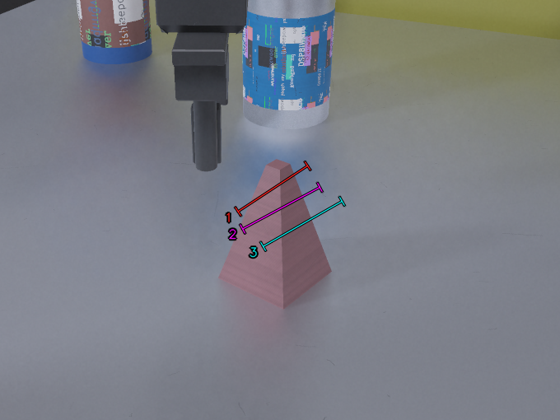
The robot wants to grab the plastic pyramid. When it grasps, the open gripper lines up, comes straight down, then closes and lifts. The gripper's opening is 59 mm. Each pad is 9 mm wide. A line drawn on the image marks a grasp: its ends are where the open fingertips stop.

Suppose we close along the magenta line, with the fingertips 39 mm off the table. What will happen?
It's held firmly, and lifts cleanly.
